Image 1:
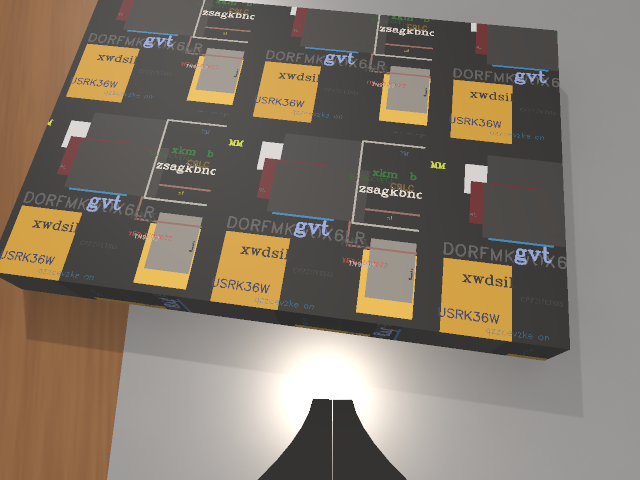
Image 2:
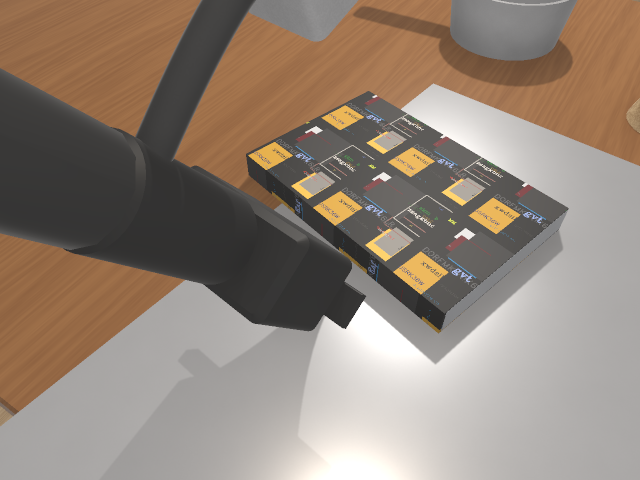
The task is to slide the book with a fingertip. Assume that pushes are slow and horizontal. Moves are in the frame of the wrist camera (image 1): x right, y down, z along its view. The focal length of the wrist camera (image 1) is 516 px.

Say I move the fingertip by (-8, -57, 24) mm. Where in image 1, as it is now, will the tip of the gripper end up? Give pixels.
(308, 239)

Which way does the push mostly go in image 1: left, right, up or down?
up

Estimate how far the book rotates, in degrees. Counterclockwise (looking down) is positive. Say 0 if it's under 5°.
0

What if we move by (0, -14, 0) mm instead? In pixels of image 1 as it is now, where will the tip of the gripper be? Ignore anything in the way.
(332, 371)
